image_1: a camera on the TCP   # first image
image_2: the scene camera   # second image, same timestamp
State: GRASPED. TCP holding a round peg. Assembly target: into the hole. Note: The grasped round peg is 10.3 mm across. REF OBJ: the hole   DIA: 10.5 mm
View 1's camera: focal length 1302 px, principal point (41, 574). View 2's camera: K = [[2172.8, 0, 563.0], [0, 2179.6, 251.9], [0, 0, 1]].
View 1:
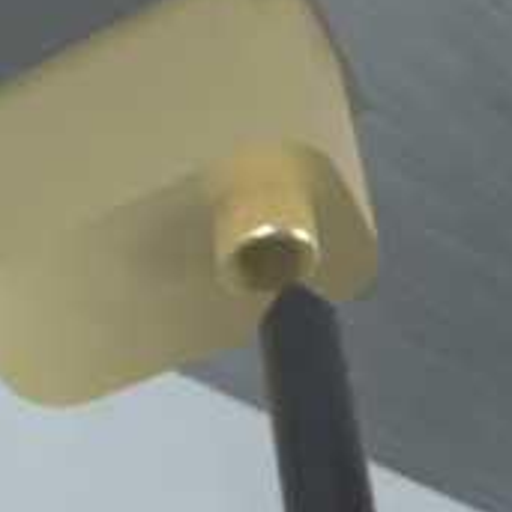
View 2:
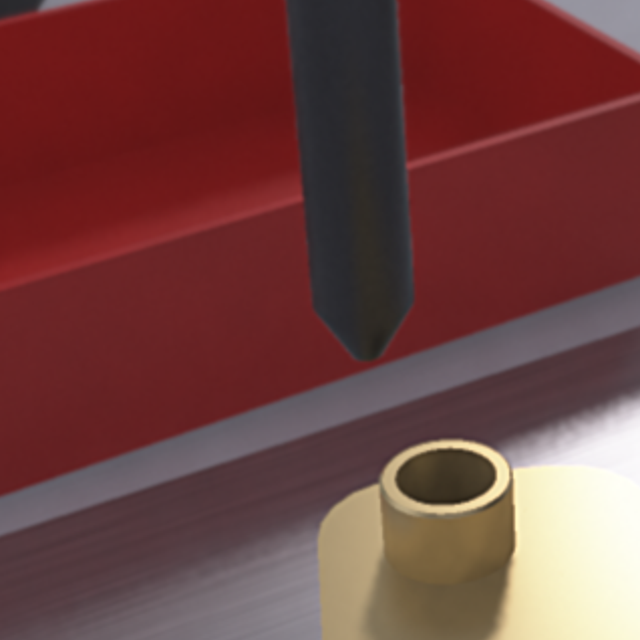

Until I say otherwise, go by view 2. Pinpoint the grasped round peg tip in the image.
(367, 353)

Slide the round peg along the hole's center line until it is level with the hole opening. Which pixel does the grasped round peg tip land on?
(375, 456)

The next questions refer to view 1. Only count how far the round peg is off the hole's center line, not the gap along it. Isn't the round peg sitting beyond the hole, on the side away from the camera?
No

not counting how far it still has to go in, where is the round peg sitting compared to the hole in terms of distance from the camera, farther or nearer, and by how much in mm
nearer, 8 mm

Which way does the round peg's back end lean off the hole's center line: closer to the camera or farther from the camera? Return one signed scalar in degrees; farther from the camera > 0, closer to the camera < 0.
0

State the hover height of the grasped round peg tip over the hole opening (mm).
13 mm

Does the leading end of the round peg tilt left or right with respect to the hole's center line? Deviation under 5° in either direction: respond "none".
none

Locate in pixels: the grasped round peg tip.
(292, 289)

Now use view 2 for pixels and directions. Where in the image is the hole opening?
(446, 476)

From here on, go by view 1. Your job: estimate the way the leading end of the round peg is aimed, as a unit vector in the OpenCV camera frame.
[-0.02, -0.86, 0.52]

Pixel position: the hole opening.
(269, 265)

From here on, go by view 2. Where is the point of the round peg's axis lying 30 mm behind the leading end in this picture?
(347, 80)

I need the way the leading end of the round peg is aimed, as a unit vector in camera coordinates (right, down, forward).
[0.02, 0.88, 0.48]

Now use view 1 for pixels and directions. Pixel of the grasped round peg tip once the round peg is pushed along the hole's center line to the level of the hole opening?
(281, 220)

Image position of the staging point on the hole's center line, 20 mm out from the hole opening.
(286, 377)

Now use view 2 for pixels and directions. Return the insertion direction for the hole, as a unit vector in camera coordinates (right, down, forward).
[0.02, 0.88, 0.48]

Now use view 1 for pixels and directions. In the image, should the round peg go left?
Yes

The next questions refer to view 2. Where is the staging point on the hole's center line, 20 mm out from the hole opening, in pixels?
(436, 306)

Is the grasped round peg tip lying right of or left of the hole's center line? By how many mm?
left, 7 mm

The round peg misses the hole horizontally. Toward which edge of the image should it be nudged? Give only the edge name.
right

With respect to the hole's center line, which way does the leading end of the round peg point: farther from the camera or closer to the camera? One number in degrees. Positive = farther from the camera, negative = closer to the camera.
0

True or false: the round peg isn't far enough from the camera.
False

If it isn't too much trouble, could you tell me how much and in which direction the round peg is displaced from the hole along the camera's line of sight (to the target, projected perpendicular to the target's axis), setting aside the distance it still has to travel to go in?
5 mm away from the camera
